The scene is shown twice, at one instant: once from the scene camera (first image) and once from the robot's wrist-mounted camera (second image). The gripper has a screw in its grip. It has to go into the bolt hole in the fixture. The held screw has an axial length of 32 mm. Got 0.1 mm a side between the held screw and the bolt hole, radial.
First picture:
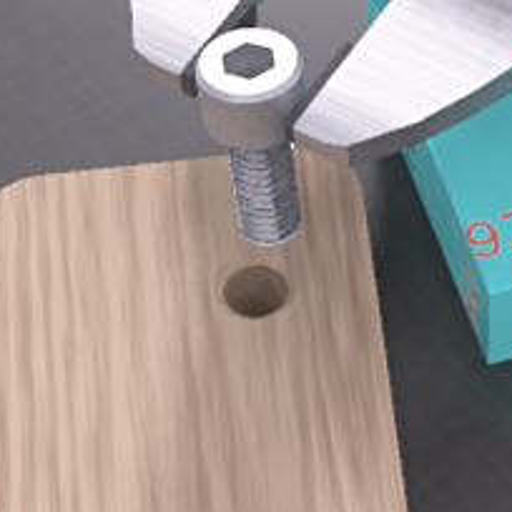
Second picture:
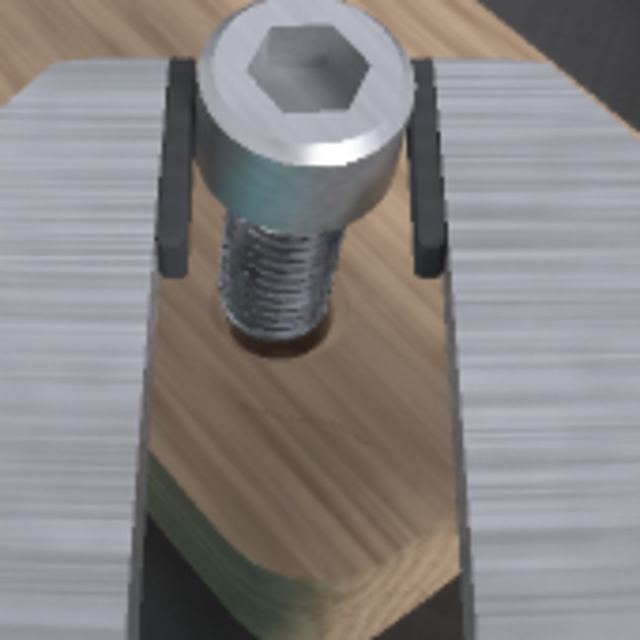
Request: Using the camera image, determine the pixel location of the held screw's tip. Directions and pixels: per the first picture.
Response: (270, 225)
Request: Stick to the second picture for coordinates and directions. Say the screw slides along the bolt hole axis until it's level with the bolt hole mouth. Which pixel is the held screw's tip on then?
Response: (275, 351)
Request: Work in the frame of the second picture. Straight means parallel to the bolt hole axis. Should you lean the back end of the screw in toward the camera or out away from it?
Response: away
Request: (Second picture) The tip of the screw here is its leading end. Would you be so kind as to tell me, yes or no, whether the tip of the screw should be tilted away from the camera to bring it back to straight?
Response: No
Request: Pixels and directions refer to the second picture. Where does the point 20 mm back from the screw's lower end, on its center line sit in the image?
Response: (293, 164)
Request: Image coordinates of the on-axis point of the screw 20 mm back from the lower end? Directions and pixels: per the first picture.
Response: (257, 125)
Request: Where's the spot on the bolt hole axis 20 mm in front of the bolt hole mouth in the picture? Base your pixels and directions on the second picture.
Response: (276, 169)
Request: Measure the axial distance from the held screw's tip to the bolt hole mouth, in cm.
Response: 0.92
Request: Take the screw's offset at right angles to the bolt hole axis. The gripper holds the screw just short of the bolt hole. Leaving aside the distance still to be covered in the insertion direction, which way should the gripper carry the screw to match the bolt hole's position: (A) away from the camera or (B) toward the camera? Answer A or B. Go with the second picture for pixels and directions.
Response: A
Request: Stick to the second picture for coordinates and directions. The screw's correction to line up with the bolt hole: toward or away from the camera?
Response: Away
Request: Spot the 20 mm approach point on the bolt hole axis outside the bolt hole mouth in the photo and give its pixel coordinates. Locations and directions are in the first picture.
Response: (244, 202)
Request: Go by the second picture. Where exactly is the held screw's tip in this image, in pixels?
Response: (273, 294)
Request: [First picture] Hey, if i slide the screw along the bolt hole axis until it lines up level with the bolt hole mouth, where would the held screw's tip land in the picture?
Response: (275, 263)
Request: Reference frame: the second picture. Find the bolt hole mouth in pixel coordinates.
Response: (279, 305)
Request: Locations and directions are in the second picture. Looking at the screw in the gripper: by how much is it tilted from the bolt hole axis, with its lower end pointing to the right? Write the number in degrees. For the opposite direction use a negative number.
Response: -5.1
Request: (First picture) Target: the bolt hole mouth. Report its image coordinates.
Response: (255, 285)
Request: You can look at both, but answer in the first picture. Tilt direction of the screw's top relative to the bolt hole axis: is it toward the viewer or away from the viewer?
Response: Away
